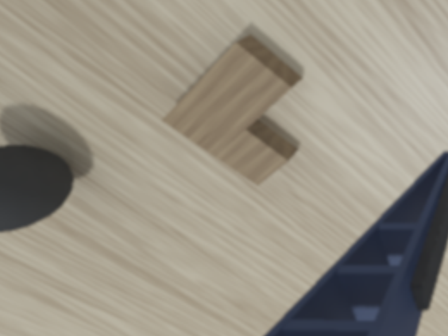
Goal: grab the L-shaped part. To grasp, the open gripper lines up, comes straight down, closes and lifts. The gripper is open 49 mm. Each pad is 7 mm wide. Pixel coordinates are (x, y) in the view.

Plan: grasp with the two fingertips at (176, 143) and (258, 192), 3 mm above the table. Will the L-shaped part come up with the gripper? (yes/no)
no
